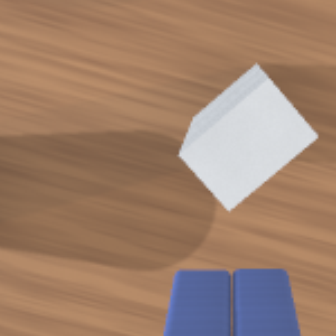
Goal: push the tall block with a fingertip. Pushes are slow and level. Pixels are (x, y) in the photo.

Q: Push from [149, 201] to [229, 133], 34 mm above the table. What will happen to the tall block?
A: It slides along with almost no turn.
